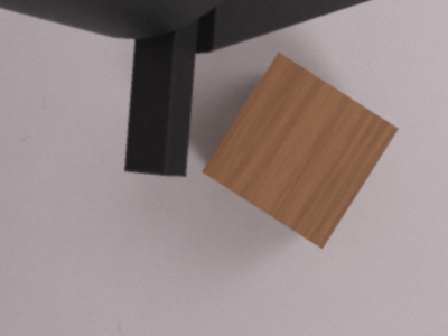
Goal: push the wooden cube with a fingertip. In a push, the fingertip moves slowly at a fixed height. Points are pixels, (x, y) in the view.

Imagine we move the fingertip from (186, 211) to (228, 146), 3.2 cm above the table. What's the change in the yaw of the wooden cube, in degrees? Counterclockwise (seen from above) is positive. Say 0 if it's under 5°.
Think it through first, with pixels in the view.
In the view, it goes mostly up.
The center of mass is at (294, 150).
The push's line passes left of the center of mass.
Pushing up, left of the center of mass, turns it clockwise.
Answer: -21
